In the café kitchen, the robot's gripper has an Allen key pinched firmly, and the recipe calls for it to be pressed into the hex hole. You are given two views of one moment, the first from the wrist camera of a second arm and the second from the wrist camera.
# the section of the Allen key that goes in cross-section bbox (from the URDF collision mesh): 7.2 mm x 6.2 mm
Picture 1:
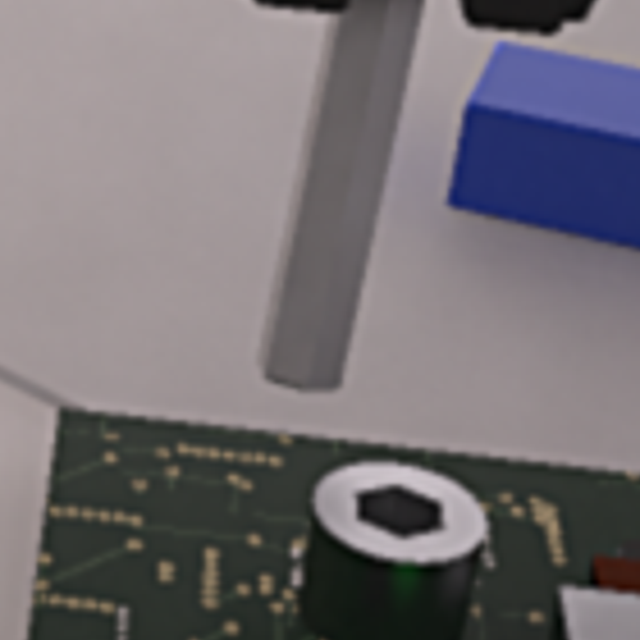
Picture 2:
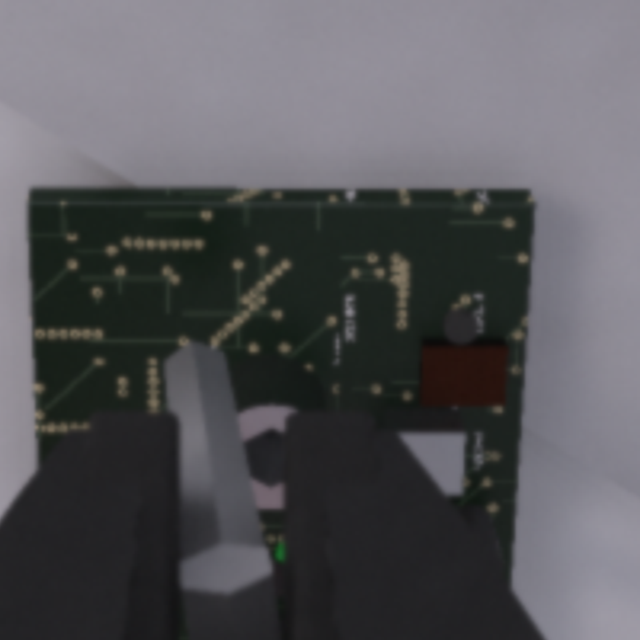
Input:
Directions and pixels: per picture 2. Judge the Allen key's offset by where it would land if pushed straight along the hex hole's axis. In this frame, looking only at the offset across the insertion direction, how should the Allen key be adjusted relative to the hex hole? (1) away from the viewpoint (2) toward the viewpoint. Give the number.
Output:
1
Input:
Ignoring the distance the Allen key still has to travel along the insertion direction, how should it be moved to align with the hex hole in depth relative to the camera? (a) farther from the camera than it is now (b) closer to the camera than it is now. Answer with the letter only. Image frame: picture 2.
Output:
a
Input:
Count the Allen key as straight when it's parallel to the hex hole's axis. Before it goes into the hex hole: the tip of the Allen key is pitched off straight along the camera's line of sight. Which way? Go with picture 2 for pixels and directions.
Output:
Away from the lens
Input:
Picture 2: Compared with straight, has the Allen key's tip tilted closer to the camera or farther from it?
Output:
Farther from the camera.
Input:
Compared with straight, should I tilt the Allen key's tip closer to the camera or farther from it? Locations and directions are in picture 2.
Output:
Closer to the camera.
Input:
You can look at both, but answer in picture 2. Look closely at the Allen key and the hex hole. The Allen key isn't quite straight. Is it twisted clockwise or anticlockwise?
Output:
anticlockwise
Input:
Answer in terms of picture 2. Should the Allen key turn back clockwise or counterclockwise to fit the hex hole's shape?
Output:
clockwise
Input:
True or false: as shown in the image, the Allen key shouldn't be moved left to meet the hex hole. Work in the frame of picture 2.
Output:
True
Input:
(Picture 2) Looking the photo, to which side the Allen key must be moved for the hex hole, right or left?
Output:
Right
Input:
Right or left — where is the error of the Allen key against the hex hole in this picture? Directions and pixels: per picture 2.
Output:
Left
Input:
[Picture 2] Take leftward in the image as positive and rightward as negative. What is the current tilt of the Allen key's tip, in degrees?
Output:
4°
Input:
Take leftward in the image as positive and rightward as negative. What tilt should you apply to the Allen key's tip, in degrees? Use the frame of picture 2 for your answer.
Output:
-4°
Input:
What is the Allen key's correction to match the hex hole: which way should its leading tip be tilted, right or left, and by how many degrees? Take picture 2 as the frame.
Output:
Right, 4 degrees
